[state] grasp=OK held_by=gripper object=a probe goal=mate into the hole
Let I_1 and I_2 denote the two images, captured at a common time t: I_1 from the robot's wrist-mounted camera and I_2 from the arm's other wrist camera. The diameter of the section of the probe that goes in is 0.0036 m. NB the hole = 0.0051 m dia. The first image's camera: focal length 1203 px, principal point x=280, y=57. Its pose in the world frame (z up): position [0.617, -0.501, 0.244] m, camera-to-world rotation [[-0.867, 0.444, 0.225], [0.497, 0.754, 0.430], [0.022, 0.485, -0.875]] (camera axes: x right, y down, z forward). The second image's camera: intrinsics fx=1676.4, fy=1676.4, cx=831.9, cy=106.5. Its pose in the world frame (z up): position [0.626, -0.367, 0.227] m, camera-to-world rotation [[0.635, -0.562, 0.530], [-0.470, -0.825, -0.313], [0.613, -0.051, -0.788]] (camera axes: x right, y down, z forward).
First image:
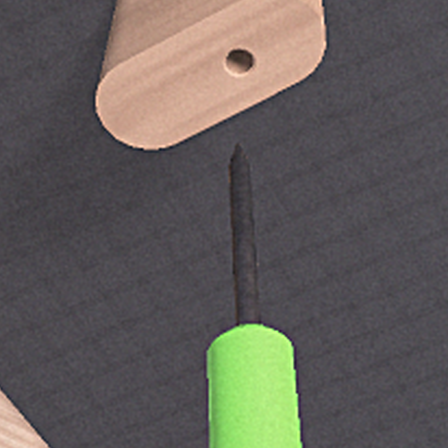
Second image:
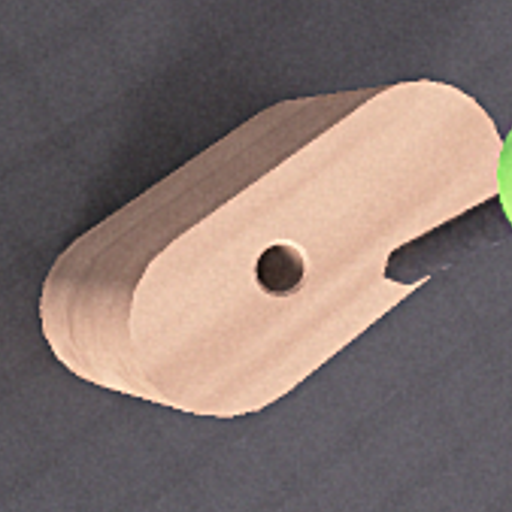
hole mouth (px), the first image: x=239, y=62
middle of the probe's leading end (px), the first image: x=238, y=143
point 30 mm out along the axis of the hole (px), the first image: x=237, y=153
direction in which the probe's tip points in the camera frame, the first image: [-0.07, -0.65, 0.76]
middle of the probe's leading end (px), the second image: x=386, y=275
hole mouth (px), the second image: x=282, y=268
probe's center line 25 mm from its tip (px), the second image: x=489, y=223
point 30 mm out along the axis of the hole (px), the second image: x=399, y=276
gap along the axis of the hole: 27.1 mm
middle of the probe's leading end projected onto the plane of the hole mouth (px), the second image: x=282, y=268
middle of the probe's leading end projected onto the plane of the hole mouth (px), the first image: x=239, y=62
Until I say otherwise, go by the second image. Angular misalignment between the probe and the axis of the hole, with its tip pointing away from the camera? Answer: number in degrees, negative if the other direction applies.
5
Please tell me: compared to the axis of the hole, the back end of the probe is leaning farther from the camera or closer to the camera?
closer
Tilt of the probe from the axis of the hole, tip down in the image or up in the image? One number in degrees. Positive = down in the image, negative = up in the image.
11
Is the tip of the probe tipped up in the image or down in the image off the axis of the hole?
down
